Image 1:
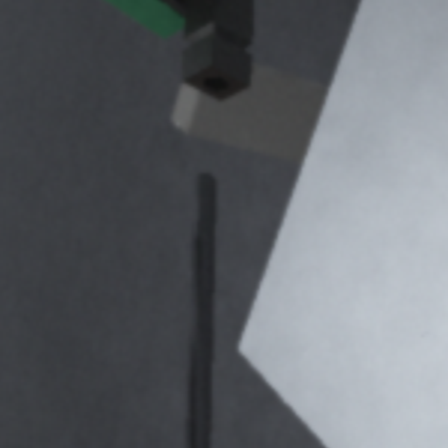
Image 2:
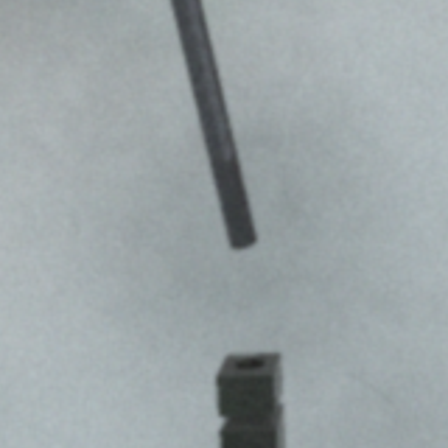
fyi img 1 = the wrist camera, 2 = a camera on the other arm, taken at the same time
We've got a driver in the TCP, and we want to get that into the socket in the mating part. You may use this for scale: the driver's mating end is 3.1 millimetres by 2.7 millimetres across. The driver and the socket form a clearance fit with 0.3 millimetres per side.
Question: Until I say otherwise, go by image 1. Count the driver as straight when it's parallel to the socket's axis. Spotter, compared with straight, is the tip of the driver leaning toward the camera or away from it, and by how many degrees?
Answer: Away from the camera, 11°
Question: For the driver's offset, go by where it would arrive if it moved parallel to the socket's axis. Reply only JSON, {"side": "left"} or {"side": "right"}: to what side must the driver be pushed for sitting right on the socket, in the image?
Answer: {"side": "right"}
